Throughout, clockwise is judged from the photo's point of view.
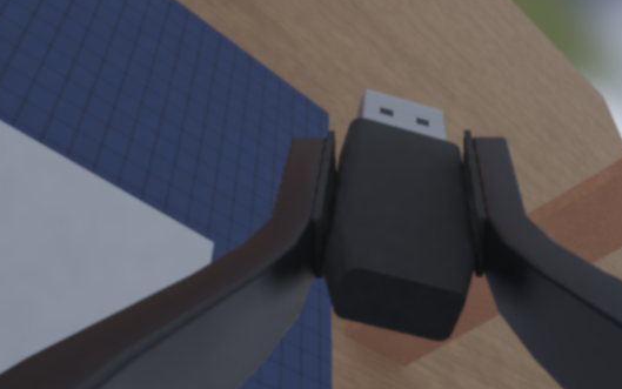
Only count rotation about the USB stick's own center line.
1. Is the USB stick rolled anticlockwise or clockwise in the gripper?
Clockwise
